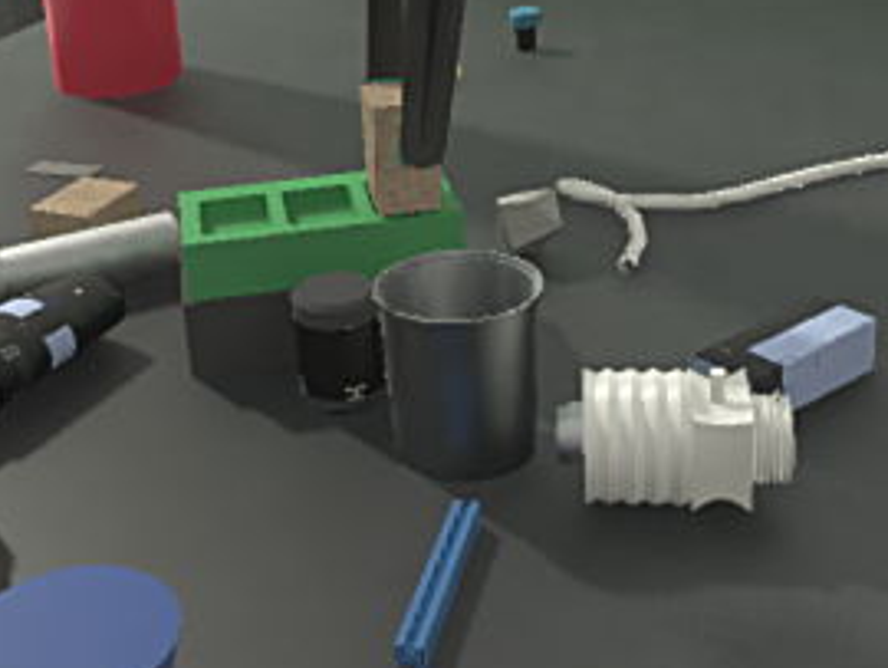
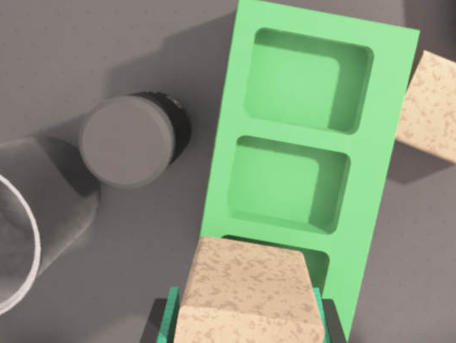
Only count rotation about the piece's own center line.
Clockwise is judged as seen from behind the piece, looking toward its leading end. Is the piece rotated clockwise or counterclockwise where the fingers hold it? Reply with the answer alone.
clockwise
